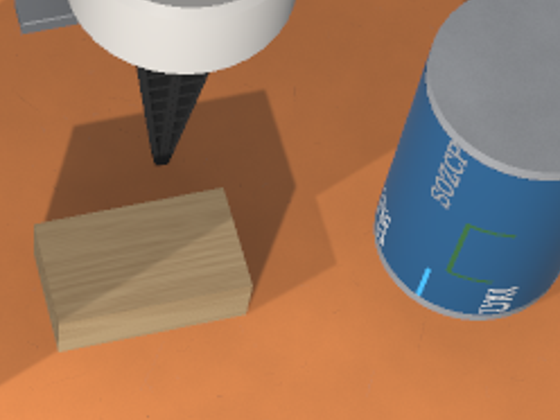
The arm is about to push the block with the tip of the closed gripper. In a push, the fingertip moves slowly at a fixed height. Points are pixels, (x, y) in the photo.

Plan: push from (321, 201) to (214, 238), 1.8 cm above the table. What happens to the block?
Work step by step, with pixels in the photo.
In the photo, it goes mostly left.
The center of mass is at (140, 269). Projected to the push's height, it's at (141, 263).
The push's line passes through the center of mass.
Pushing left, through the center of mass, slides it with almost no turn.
Answer: It slides along with almost no turn.
